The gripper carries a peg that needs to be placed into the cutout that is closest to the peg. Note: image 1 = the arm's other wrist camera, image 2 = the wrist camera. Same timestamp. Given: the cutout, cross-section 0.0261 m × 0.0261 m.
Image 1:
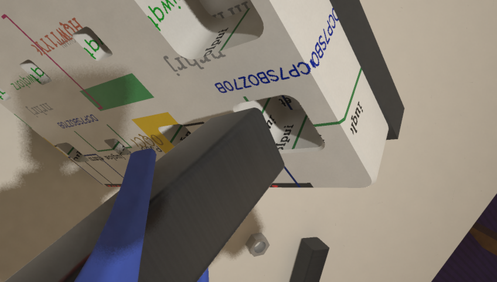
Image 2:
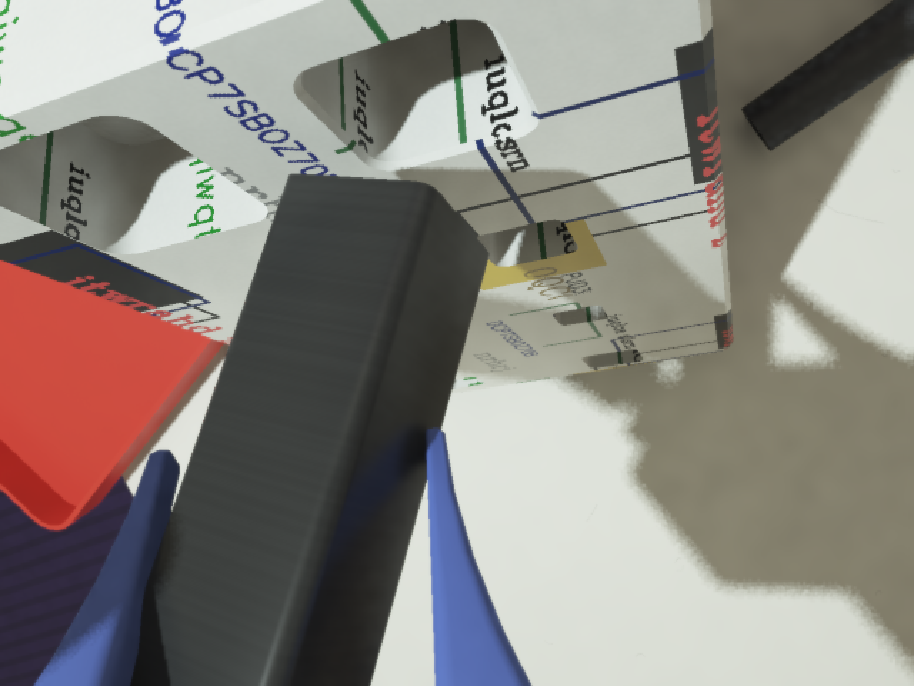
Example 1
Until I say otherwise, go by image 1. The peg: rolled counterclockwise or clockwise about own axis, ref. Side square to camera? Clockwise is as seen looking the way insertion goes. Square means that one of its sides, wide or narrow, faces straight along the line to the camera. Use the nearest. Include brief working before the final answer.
Across its leading end, its midline runs from [231, 113] to [258, 172]
Square to the camera, that would run from [220, 119] to [269, 168]
So it's rolled about 27° clockwise
Answer: Clockwise

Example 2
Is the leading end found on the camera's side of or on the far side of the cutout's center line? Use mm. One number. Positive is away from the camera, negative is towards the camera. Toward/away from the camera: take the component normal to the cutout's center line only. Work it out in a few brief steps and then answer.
Image 1: leading end at [245, 143], cutout at [278, 127]
Image 2: leading end at [392, 218], cutout at [423, 106]
Let g be the gap along the axis, d the offset away from image 1's camera, and s the offset to the right in image 1
s ≈ -7.8 mm
In image 1 it looks 9.4 mm out along the axis: 0.8 g + 0.6 d + 0.02 s = 9.4
In image 2 it looks -5.4 mm across the axis (right is positive): 0.89 d + 0.45 s = -5.4
Solving: g = 13.5 mm, d = -2.1 mm
Answer: -2.1

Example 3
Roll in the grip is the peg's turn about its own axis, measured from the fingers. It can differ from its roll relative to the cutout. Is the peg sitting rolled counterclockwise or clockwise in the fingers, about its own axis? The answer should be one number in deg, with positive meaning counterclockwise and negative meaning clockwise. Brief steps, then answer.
Across its leading end, its midline runs from [231, 113] to [258, 172]
Square in the fingers, that would run from [242, 112] to [248, 171]
So it's rolled about 22° counterclockwise
Answer: 22

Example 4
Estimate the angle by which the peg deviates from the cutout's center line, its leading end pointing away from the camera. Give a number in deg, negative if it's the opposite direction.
16

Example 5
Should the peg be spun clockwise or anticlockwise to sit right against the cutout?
clockwise

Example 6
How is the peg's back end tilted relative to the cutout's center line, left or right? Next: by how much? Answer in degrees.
12 degrees left

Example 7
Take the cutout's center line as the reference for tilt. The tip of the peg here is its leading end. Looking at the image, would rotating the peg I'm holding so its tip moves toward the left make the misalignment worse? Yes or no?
No

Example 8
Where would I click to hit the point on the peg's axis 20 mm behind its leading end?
[212, 176]

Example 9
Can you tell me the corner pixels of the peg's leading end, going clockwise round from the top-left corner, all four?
[205, 119], [259, 106], [286, 169], [233, 175]

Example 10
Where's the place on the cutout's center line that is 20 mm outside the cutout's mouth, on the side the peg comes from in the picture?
[257, 172]

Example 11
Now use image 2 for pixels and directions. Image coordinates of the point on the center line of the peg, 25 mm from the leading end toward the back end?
[339, 388]

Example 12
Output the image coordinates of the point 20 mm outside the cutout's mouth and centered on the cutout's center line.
[432, 240]

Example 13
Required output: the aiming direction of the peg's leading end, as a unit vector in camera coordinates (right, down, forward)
[0.26, -0.94, 0.21]

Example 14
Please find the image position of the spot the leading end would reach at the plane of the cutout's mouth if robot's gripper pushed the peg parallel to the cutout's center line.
[387, 133]

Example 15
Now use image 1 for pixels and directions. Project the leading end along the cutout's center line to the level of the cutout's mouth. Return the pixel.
[259, 114]

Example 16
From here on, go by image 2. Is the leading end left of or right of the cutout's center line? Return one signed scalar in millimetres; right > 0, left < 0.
-5.2

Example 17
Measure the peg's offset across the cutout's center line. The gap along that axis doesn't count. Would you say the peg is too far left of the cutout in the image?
Yes
